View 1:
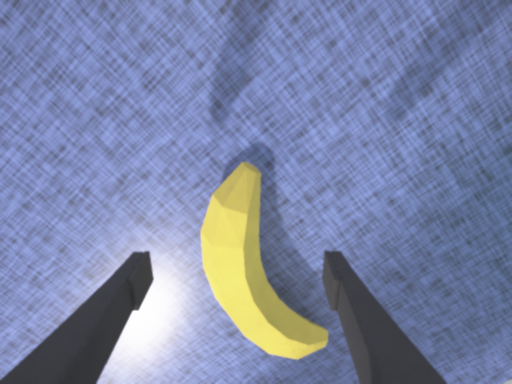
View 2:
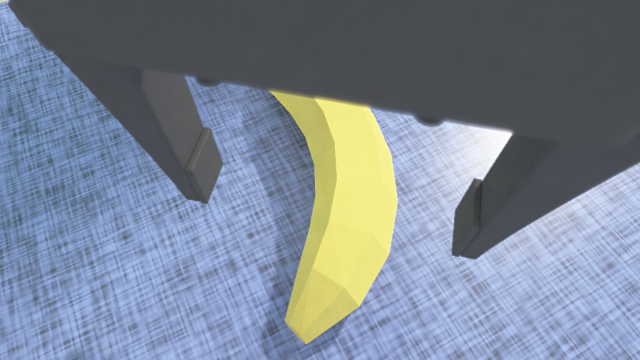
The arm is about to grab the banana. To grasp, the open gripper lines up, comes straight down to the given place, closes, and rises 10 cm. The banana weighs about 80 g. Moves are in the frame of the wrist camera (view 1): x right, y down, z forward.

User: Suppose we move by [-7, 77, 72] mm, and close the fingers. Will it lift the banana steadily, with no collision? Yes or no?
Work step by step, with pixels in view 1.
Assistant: Open fingertips: [176, 354] and [289, 355]
Their height above the table: 14 mm
Way in: a finger hits the banana at [295, 358].
Answer: No
